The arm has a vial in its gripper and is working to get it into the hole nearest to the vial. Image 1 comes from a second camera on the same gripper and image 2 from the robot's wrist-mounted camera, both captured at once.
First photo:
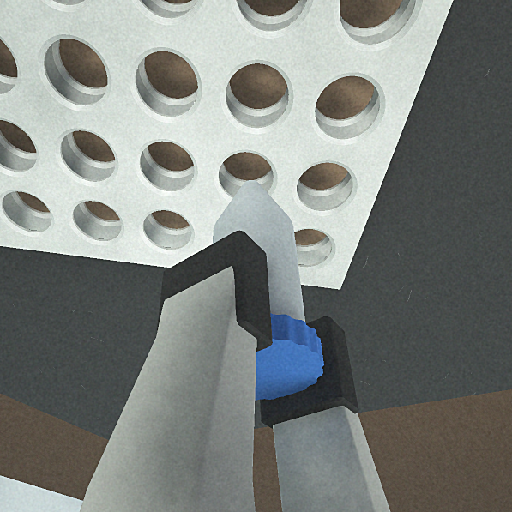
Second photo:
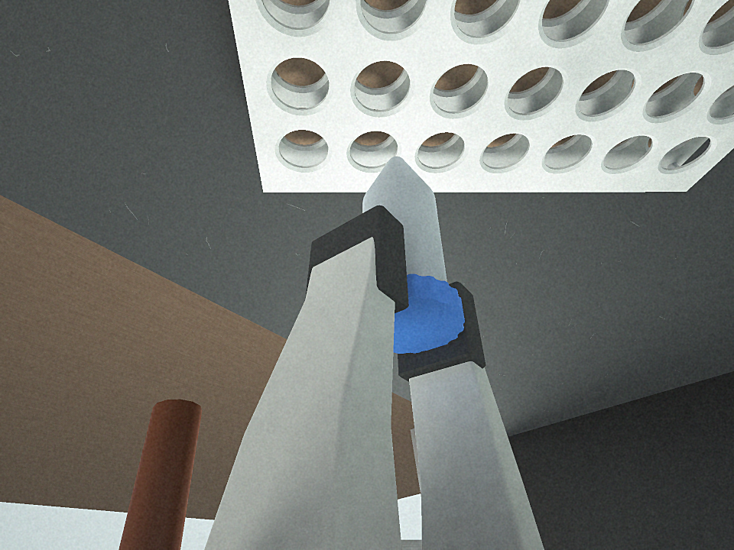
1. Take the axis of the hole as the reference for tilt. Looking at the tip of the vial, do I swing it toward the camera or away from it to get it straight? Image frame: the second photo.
Toward
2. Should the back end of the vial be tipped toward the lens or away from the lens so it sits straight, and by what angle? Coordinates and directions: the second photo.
Away from the lens, 6.8°
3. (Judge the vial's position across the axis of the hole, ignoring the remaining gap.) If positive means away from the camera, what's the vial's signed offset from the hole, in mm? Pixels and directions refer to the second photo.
-6 mm
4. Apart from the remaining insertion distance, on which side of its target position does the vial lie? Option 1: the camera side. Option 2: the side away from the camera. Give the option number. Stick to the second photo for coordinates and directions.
1
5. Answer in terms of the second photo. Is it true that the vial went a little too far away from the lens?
No
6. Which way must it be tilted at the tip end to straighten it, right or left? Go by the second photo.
left
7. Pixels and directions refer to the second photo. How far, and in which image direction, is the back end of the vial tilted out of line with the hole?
3.8° to the left
